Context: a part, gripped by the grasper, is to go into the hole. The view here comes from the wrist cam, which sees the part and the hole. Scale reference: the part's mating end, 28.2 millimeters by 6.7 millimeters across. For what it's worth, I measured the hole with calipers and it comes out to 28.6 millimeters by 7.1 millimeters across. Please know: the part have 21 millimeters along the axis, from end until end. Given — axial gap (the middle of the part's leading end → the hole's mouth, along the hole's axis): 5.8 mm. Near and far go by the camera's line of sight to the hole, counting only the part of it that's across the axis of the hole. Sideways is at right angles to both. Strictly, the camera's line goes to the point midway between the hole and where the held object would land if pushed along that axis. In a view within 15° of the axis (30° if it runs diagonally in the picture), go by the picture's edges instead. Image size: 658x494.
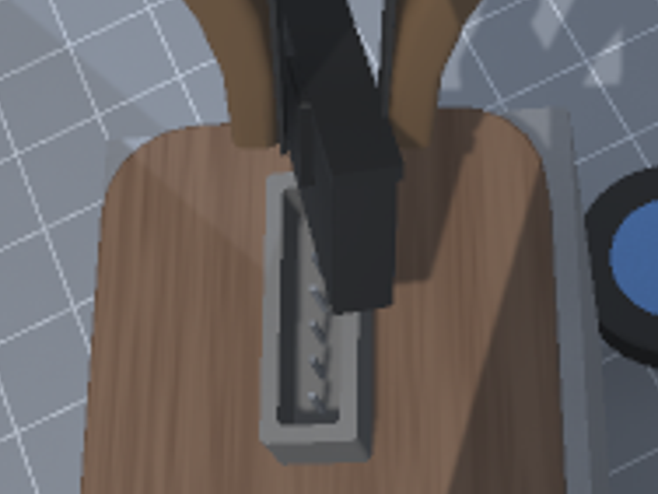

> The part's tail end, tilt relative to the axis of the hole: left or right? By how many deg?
Right, 19°
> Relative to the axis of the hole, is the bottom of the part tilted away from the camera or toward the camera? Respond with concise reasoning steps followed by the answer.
Bottom at (336, 220)
20 mm back along its center line: (337, 83)
If it were straight, that would be at (300, 146)
The difference has a component of 45.9 px away from the camera
At about 8.61 px/mm, that's 45.9 / 8.61 = 5.3 mm
Its tail end leans asin(5.3 / 20) = 15° that way, so its bottom points toward the camera
Answer: Toward
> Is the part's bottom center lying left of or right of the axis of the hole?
Right
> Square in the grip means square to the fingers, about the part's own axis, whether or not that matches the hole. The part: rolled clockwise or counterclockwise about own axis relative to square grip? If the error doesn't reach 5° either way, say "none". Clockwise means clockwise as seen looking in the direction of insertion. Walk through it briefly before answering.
Across its bottom, its midline runs from (307, 224) to (366, 216)
Square in the fingers, that would run from (307, 220) to (366, 220)
So it's rolled about 12° counterclockwise
Answer: Counterclockwise
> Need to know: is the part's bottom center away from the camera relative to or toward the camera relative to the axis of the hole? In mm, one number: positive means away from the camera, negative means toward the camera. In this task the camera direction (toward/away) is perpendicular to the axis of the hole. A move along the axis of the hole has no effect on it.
4.7
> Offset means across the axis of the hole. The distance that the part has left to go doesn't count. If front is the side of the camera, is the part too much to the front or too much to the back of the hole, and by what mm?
Too much to the back, 4.7 mm.
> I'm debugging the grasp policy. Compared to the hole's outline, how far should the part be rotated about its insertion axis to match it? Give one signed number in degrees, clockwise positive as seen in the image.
14°
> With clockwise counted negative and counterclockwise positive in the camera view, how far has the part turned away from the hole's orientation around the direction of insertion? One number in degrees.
+14°
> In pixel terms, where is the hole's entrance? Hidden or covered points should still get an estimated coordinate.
(310, 301)
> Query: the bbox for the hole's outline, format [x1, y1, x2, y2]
[276, 183, 341, 426]
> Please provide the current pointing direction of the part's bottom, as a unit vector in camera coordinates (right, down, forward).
[0.00, 0.74, 0.67]
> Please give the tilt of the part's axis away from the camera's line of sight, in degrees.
45°
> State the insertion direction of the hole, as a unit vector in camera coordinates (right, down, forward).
[0.19, 0.42, 0.89]
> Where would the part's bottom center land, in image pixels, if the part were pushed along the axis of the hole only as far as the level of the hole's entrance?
(346, 238)
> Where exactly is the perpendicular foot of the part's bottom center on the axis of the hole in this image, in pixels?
(300, 284)
